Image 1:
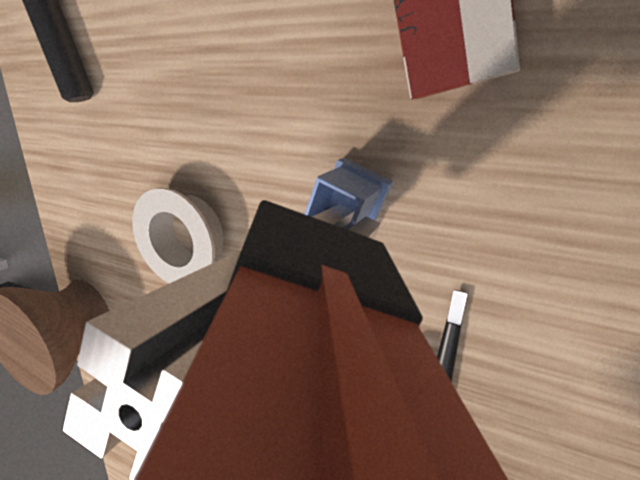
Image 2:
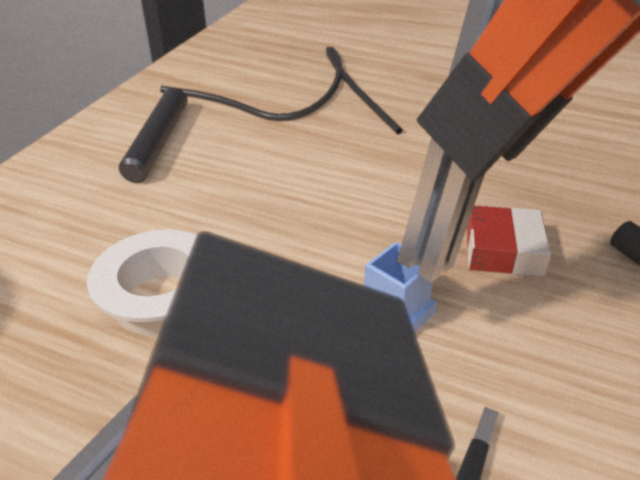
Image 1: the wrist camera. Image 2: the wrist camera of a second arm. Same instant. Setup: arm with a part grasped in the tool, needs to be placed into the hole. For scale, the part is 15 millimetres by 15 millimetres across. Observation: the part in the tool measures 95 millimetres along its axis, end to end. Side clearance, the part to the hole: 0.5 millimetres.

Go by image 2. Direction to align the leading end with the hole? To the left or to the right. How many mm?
Left, 9.1 mm

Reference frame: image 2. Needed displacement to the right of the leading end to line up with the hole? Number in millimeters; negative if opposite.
-9.1

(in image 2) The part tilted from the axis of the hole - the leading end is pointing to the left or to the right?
Left

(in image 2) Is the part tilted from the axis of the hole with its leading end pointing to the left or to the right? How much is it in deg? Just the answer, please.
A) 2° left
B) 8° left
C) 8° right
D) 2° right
B

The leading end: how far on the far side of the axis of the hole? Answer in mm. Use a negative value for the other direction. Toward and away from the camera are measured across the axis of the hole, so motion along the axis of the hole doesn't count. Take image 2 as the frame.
-6.5

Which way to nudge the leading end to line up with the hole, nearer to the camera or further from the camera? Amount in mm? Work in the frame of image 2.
Further, 6.5 mm

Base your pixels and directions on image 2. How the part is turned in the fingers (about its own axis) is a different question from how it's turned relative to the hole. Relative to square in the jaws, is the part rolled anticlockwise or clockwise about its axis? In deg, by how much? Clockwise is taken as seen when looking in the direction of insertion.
0°

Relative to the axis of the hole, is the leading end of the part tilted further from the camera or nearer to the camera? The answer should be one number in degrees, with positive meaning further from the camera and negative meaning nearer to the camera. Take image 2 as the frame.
-6

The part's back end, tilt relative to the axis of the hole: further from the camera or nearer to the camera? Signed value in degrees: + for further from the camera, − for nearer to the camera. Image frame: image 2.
6
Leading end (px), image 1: (351, 233)
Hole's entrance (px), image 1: (331, 211)
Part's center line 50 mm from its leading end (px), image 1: (295, 280)
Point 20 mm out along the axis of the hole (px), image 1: (305, 228)
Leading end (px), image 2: (425, 263)
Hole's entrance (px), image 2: (400, 263)
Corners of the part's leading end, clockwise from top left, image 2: (396, 261), (420, 246), (453, 266), (430, 282)
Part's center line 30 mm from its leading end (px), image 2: (447, 193)
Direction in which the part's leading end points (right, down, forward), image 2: [-0.15, 0.81, 0.57]
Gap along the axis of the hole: 6.9 mm
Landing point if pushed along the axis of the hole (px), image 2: (423, 277)
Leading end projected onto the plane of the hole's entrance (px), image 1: (358, 227)

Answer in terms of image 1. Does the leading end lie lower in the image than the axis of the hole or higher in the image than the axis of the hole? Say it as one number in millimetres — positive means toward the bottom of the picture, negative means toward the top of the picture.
4.4

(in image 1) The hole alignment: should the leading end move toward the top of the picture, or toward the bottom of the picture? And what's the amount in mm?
Up, 4.4 mm

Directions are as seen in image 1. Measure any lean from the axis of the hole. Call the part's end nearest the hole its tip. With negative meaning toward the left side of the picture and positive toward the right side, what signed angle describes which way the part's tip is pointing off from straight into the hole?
-7°

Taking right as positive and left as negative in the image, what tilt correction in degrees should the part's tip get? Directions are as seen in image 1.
7°

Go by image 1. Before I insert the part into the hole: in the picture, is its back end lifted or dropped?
Lifted

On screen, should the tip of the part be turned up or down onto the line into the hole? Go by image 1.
up
